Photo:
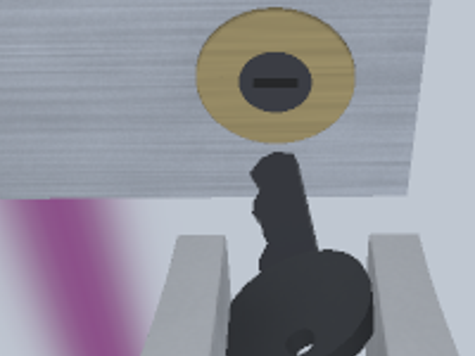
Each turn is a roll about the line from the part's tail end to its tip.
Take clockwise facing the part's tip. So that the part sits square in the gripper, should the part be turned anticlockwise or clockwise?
Anticlockwise

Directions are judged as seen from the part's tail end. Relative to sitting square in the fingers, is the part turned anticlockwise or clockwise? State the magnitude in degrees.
23.2 degrees anticlockwise

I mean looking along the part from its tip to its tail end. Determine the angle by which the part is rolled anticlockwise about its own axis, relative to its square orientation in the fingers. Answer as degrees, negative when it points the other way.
-23.2
